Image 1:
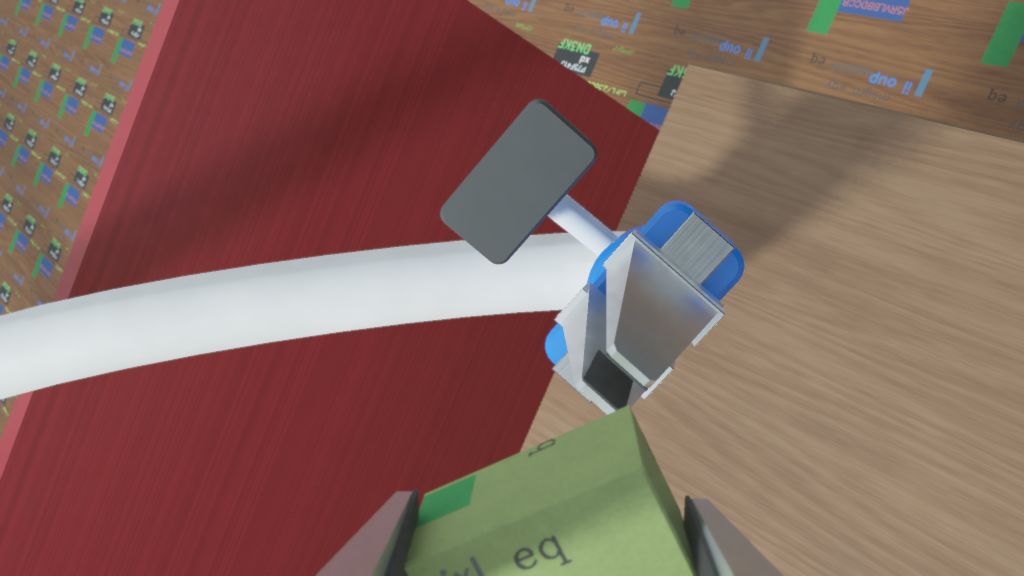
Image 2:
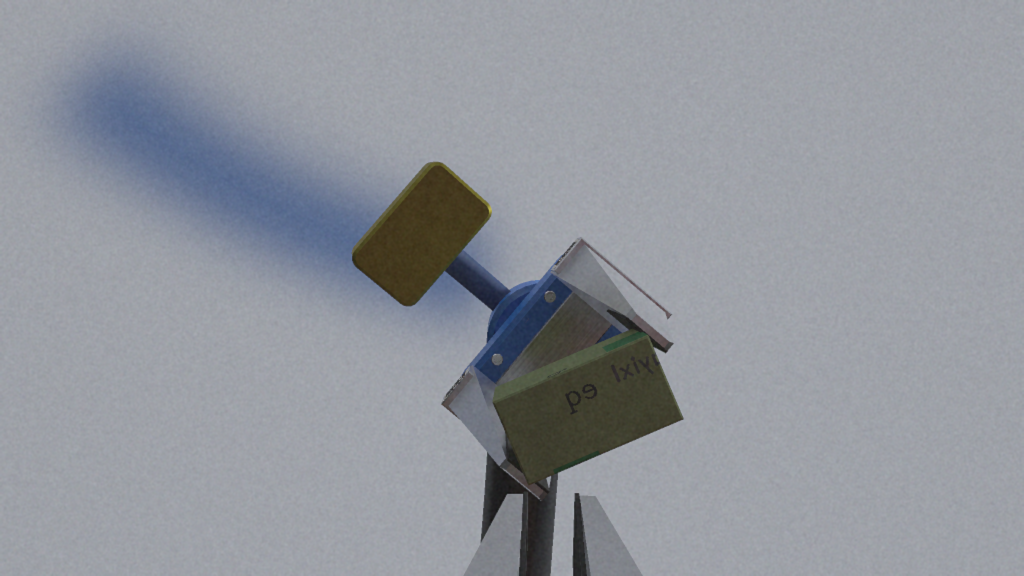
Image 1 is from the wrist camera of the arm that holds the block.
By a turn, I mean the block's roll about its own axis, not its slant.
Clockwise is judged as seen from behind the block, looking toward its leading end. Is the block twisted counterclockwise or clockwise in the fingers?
Counterclockwise

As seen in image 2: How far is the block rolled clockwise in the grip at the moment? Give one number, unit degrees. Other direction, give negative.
27
